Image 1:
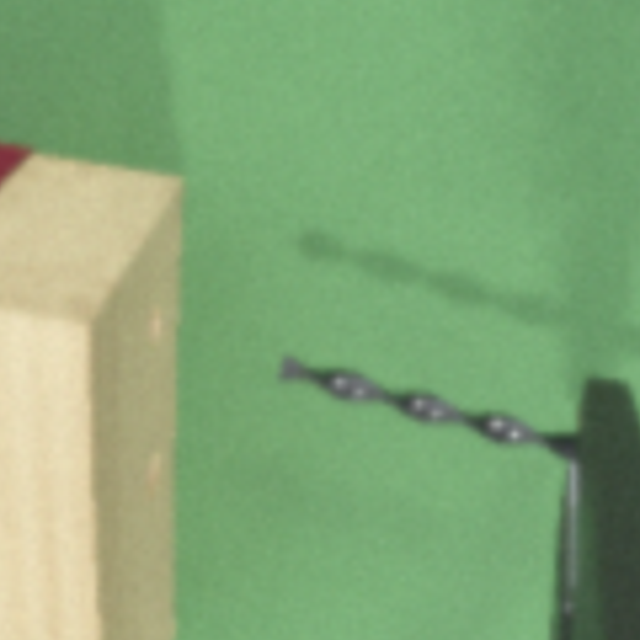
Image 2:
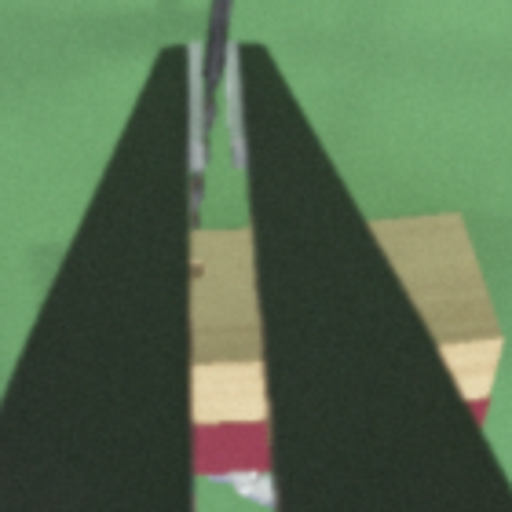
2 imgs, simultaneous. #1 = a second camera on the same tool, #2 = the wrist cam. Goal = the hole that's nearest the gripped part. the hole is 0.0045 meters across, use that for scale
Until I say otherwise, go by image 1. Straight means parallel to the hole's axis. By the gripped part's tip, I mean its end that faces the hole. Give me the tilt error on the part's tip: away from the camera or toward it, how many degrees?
Toward the camera, 5°
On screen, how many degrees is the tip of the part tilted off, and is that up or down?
7°, up
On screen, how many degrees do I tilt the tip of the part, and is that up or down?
7°, down
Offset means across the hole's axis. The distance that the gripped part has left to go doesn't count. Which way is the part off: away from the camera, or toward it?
toward
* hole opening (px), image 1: (154, 328)
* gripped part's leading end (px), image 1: (281, 366)
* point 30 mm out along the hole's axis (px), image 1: (443, 375)
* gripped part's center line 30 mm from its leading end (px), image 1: (569, 447)
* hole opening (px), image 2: (193, 269)
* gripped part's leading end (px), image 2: (190, 225)
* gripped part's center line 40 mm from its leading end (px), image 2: (219, 24)
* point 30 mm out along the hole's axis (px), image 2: (183, 141)
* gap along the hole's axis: 14 mm
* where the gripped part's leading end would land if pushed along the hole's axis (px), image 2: (194, 280)
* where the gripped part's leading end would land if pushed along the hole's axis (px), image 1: (147, 344)
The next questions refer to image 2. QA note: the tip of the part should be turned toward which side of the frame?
Right
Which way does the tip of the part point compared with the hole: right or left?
Left
